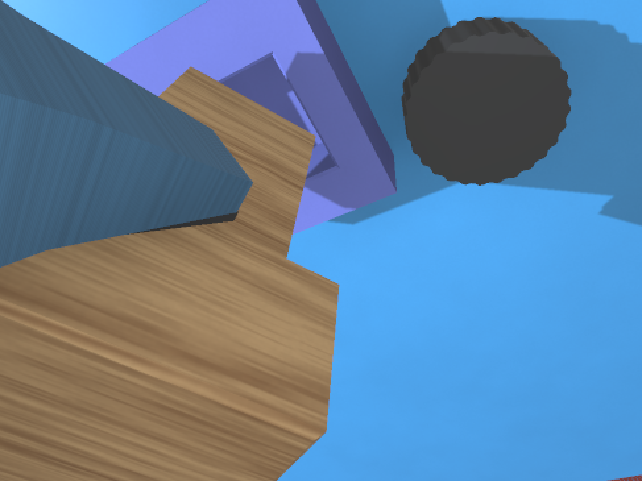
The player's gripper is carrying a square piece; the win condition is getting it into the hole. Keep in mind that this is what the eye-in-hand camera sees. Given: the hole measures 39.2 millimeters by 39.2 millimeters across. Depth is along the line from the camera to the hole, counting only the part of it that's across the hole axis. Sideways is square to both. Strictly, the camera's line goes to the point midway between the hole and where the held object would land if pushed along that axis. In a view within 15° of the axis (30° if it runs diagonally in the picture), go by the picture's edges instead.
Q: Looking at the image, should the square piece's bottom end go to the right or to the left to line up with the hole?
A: right
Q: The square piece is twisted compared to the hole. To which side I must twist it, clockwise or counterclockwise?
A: Clockwise
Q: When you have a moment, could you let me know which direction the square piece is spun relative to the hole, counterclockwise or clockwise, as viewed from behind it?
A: Counterclockwise
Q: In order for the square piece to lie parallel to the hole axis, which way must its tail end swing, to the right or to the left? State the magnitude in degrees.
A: 0°
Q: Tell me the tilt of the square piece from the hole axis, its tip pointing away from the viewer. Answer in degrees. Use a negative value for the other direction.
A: 0
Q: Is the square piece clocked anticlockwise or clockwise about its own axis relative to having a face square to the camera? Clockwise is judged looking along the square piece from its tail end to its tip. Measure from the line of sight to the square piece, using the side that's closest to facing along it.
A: anticlockwise
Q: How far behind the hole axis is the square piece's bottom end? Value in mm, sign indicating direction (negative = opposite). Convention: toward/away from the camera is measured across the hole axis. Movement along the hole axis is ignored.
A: -1.6
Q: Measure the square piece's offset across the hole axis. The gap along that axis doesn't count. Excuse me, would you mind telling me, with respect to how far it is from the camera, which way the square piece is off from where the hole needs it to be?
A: Too near the camera
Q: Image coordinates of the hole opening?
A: [251, 141]
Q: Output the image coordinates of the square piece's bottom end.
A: [228, 155]
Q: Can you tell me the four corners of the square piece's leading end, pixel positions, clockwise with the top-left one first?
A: [190, 66], [316, 136], [258, 229], [146, 173]
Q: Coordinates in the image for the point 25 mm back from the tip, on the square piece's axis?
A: [201, 202]
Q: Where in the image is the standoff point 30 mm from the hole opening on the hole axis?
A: [227, 189]
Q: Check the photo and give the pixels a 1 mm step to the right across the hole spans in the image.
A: 3.3
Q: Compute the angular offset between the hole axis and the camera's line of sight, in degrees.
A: 28°
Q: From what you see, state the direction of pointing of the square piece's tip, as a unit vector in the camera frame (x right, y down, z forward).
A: [0.07, -0.54, 0.84]
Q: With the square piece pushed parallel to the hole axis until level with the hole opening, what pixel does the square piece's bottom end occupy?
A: [242, 130]
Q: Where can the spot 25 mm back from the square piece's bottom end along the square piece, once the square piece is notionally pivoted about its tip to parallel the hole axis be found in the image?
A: [201, 202]
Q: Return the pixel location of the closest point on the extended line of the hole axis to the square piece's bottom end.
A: [238, 166]
